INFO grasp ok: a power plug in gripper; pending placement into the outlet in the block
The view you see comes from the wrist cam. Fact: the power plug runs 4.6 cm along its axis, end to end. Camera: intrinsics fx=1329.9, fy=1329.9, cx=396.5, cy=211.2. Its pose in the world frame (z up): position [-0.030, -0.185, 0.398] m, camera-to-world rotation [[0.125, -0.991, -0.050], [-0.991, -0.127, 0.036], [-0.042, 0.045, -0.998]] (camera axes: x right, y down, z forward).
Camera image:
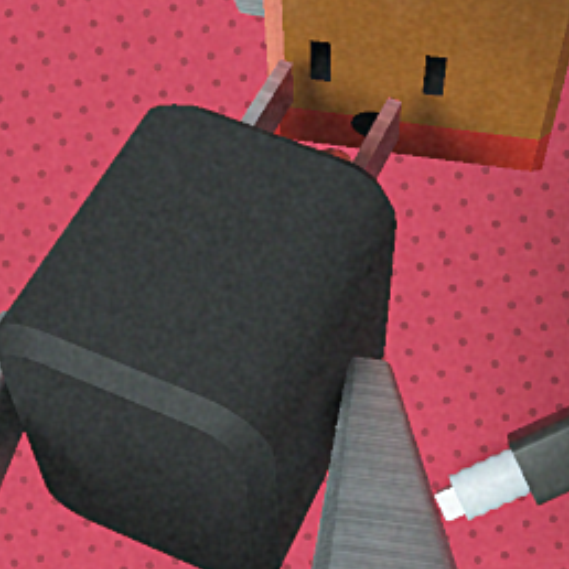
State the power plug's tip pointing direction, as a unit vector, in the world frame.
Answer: [0.75, -0.27, -0.60]
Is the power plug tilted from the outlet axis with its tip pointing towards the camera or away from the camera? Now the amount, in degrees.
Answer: 4 degrees away
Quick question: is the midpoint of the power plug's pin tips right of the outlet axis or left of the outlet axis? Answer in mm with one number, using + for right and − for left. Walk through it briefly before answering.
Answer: Tip at (340, 127), outlet at (375, 96)
Gap along the axis ≈ 4.8 mm
Pushed straight in, it lands at (346, 92)
Its miss has a component of 29.7 px left
Scale that way ≈ 8.8 px/mm
Offset = 29.7 / 8.8 = 3.4 mm
Answer: -3.4
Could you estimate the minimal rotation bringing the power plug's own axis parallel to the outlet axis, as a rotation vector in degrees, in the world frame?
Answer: [9, -5, 13]
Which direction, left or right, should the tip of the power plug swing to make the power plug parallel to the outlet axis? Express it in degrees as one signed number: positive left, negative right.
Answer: 16
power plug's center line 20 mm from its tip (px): (261, 262)
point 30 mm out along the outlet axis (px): (336, 332)
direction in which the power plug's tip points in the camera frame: [0.38, -0.74, 0.56]
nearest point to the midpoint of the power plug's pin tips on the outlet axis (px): (370, 130)
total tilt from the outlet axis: 16 degrees
